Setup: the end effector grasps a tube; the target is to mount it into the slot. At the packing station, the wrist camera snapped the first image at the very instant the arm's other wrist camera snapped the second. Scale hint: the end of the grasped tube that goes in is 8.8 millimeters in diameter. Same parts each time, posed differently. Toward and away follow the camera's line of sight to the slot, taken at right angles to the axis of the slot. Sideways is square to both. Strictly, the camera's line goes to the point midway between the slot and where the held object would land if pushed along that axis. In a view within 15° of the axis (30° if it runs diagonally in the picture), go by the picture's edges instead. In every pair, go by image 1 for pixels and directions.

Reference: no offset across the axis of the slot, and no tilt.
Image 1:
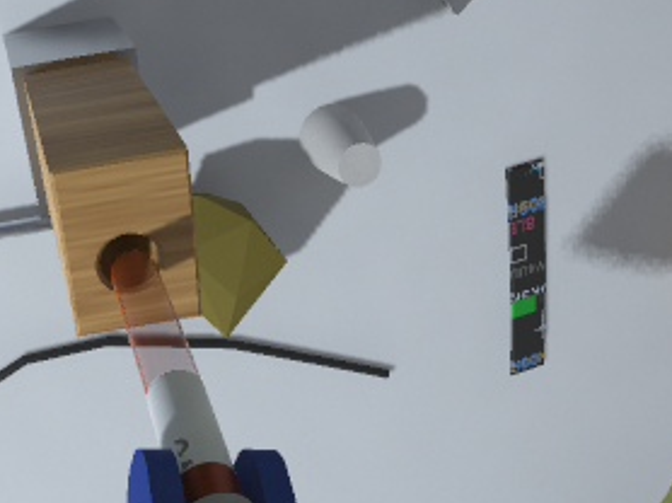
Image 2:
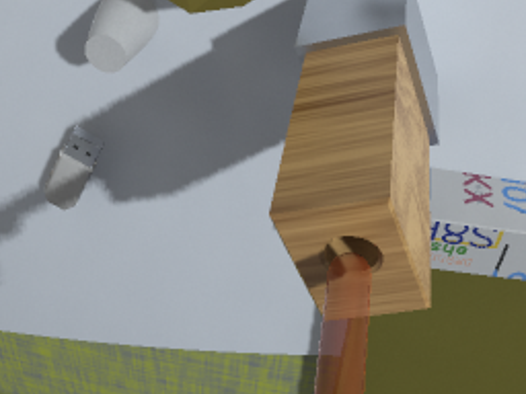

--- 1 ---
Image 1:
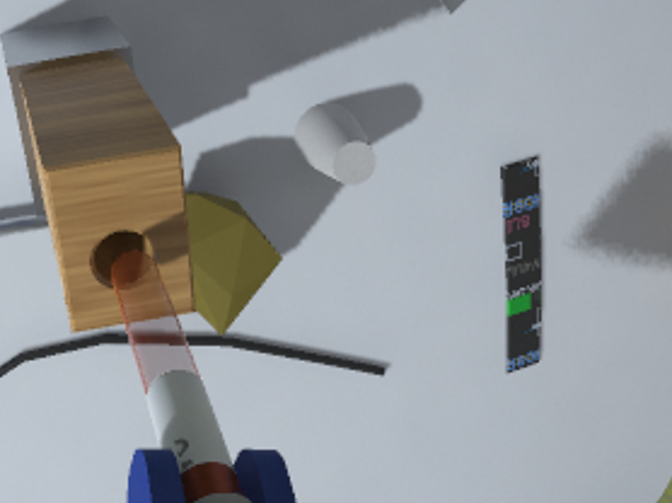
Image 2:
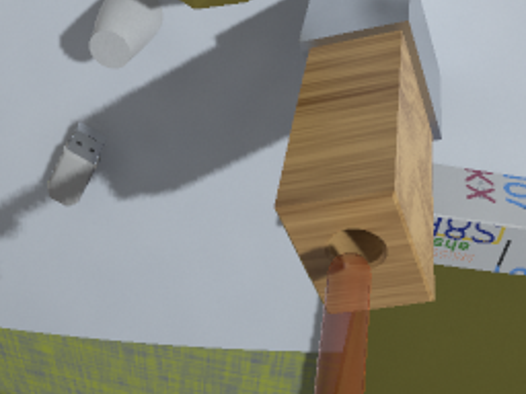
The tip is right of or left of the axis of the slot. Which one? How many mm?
right, 0.9 mm

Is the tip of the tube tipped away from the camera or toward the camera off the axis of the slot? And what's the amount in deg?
0 degrees
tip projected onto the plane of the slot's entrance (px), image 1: (129, 258)
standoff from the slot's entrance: 1.9 mm

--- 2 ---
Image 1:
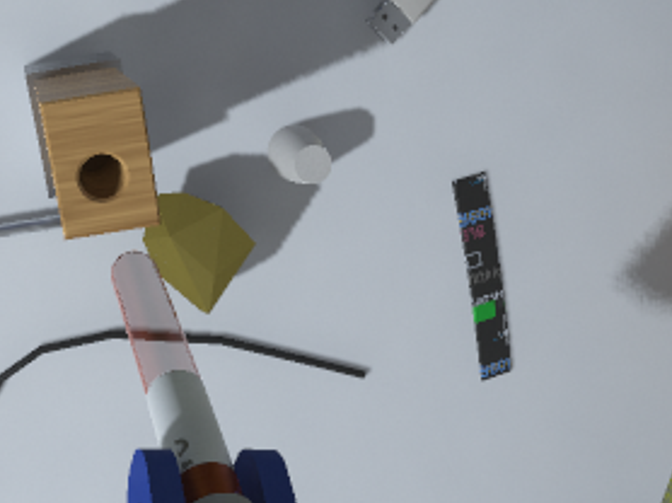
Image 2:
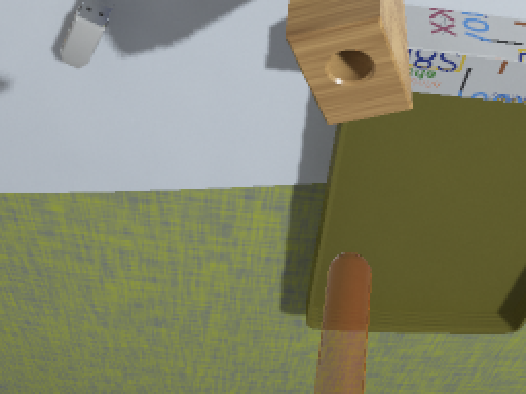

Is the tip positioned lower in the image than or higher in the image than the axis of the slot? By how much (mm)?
lower, 4.0 mm

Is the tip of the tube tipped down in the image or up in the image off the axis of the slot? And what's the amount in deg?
up, 11 degrees
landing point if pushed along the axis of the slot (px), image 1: (102, 192)
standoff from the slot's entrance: 59.3 mm

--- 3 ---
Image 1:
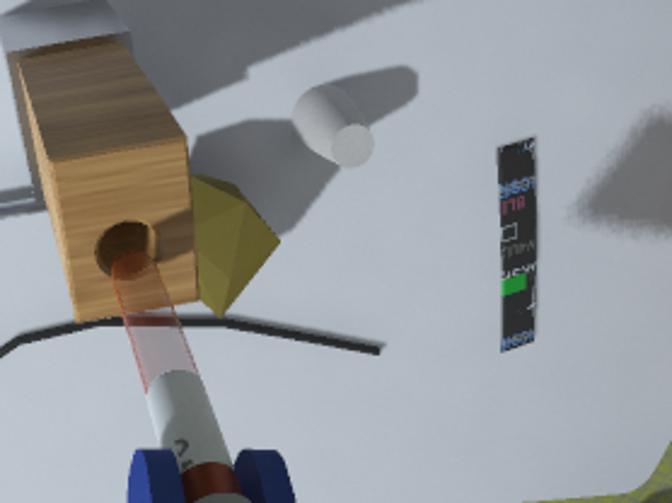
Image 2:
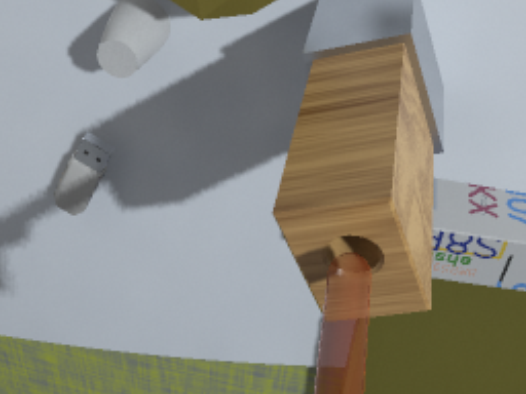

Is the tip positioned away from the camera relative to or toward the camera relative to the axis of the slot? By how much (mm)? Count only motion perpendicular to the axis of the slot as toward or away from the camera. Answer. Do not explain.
away, 1.6 mm

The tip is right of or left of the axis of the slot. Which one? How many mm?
left, 0.7 mm

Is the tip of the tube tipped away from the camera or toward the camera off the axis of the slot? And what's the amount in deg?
away, 2 degrees
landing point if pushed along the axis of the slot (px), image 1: (128, 258)
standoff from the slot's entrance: 1.9 mm

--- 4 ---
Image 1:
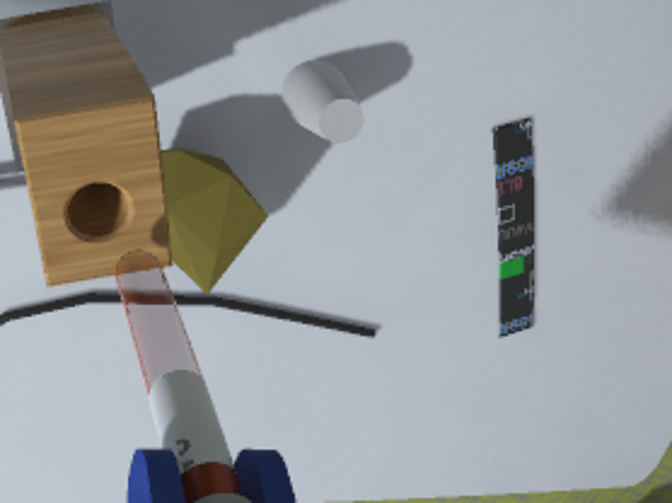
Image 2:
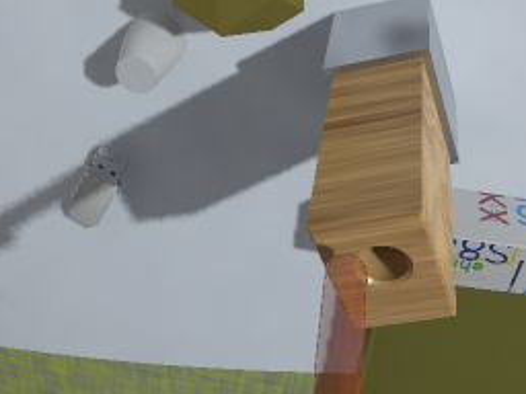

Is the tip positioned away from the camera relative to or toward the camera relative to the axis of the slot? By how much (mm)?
away, 9.7 mm

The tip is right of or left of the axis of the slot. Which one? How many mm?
right, 3.5 mm

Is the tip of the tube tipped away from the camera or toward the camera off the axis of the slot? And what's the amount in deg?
away, 2 degrees
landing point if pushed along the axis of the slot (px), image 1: (130, 249)
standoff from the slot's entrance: 5.0 mm

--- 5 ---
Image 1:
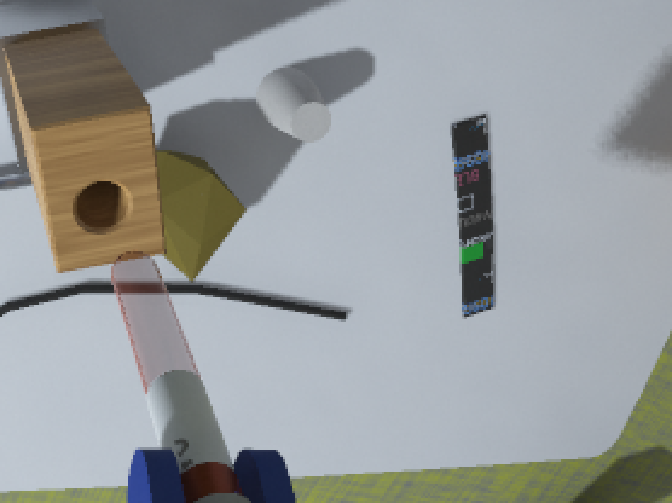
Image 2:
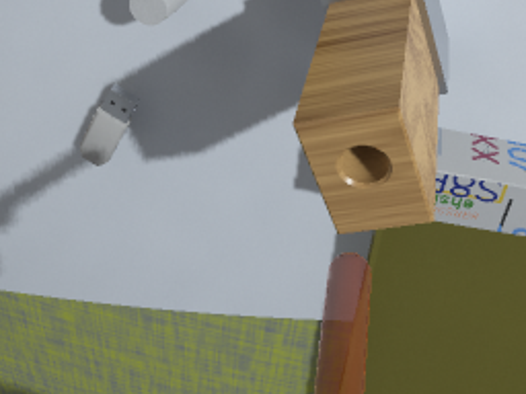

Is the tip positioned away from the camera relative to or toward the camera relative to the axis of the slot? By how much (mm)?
toward, 1.8 mm

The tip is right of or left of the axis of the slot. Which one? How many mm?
right, 1.0 mm

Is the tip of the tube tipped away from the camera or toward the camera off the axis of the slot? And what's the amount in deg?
away, 3 degrees
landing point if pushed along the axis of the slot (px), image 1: (104, 198)
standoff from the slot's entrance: 27.1 mm
